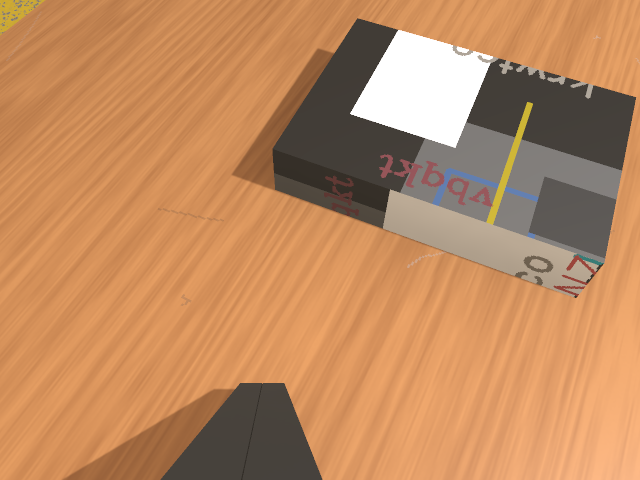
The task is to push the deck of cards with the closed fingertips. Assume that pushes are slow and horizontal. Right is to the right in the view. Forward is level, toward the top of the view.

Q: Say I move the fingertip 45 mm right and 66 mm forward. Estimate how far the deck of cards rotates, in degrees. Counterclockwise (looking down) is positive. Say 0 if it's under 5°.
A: 0

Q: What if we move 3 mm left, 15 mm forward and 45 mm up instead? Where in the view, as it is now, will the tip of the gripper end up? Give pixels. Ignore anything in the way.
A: (235, 224)
